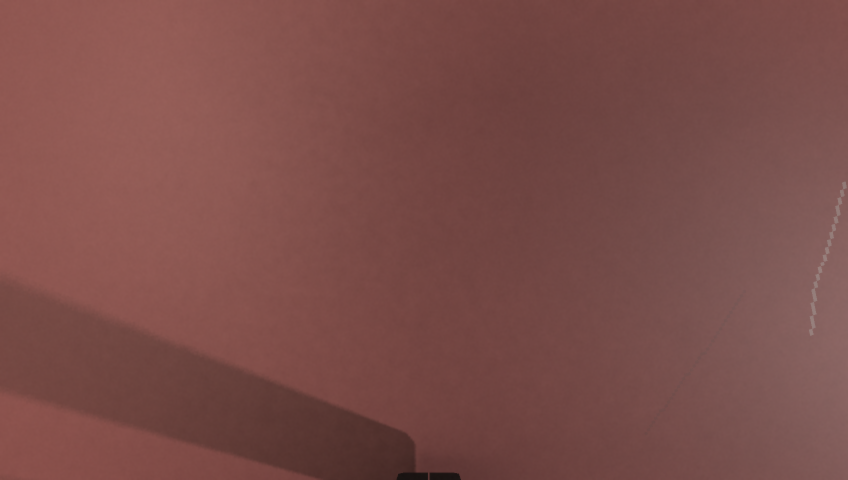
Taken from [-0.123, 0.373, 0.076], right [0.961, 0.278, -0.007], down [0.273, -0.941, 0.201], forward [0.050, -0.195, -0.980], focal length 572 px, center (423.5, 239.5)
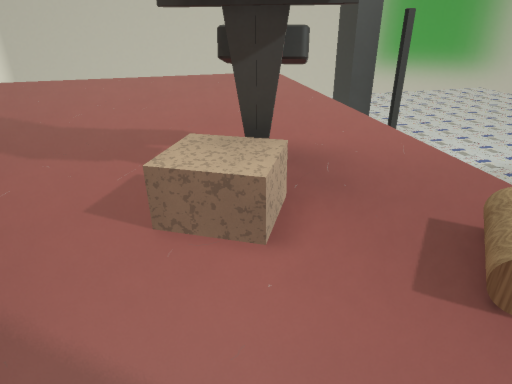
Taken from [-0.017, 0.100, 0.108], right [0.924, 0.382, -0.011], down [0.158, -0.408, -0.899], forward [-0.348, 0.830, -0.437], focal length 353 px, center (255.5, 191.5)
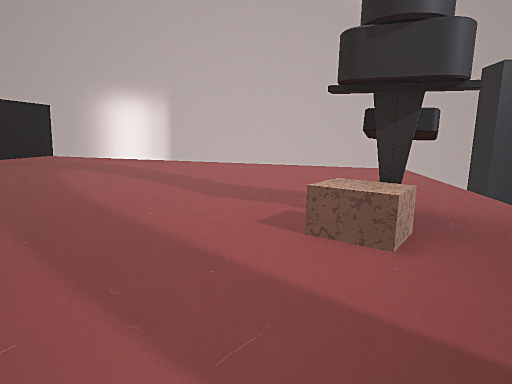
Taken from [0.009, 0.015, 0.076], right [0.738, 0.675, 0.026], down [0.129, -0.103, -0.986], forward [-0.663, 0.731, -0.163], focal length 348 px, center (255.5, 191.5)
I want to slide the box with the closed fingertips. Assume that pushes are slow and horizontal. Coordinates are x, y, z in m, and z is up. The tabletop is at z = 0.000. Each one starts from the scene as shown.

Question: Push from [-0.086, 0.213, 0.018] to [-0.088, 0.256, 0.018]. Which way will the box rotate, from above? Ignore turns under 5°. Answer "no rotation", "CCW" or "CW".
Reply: CCW

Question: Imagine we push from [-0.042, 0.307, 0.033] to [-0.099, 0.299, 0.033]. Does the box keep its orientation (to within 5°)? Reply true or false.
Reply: false

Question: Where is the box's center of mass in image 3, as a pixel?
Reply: [361, 209]

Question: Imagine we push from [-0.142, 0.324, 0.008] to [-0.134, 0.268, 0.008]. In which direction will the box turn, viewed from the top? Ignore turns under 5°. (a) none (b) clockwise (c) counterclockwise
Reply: c

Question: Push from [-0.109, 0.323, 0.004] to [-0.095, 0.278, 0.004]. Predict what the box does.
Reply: It slides, and turns clockwise by about 15° (seen from above).

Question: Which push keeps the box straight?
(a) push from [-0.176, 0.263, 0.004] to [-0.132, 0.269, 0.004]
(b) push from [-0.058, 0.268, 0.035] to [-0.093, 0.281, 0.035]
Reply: (a)

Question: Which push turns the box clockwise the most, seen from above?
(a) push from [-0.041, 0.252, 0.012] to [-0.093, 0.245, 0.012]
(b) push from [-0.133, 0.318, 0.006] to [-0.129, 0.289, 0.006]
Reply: (a)
